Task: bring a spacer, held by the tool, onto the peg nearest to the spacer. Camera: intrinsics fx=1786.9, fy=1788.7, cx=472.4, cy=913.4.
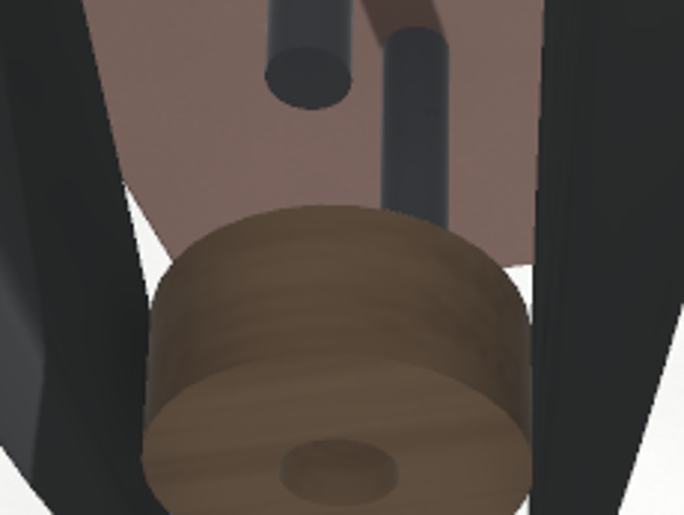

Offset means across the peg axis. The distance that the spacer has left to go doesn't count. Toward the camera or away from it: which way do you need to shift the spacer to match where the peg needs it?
Toward
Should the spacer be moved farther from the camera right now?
No
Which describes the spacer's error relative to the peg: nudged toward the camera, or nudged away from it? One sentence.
It's nudged away from the camera.
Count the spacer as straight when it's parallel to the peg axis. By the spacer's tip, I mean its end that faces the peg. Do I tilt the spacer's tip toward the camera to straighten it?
Yes.
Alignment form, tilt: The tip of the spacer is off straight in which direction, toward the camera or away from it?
The tip is off straight by 2° away from the camera.
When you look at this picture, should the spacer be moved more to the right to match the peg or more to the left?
left
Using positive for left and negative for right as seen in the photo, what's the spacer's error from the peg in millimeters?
-3.1 mm
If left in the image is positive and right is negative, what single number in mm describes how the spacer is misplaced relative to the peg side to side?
-3.1 mm
